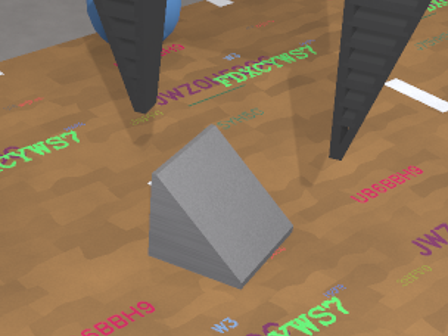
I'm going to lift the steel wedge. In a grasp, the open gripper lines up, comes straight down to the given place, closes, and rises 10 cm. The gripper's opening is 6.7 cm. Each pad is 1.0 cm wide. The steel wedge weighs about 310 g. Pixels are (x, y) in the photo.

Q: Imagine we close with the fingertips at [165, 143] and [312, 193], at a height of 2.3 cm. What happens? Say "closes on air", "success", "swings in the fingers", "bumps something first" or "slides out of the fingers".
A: swings in the fingers
